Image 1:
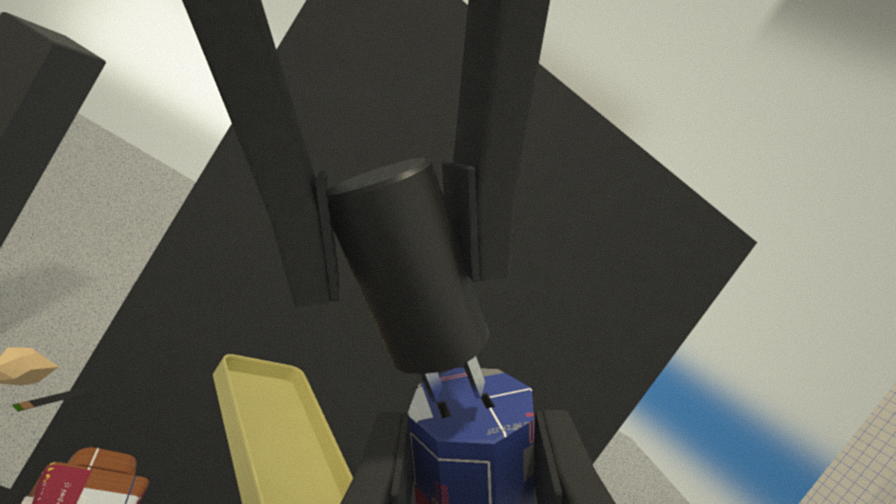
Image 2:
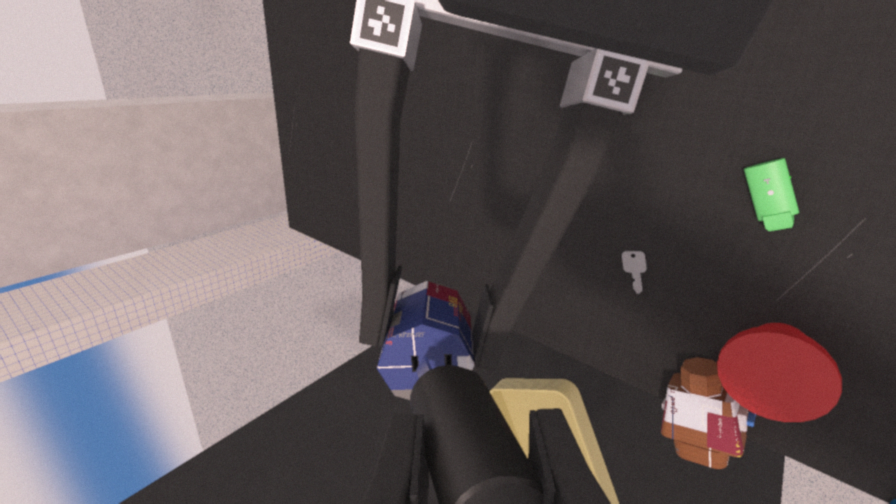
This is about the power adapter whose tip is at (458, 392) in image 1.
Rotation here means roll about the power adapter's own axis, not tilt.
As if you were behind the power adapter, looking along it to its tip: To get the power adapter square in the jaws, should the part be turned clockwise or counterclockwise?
counterclockwise
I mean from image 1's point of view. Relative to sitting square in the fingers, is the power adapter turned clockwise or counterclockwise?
clockwise
